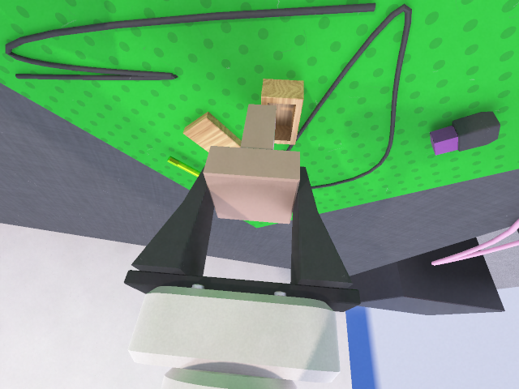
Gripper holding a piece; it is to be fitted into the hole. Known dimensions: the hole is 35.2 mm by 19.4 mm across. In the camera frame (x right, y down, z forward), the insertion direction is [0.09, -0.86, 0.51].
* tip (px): [262, 125]
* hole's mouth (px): [279, 123]
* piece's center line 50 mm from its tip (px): [255, 180]
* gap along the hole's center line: 4 mm
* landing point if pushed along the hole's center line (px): [262, 120]

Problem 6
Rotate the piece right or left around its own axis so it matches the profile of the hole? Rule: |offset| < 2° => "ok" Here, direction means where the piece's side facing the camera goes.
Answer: ok

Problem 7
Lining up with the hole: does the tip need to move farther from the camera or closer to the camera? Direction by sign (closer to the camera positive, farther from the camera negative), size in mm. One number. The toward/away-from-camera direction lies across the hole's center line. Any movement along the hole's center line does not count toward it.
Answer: -1

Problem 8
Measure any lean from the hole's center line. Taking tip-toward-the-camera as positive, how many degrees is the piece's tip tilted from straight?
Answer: -2 degrees

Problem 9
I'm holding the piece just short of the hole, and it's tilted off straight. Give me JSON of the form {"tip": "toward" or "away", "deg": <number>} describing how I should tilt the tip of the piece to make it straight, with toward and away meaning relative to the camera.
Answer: {"tip": "toward", "deg": 2}
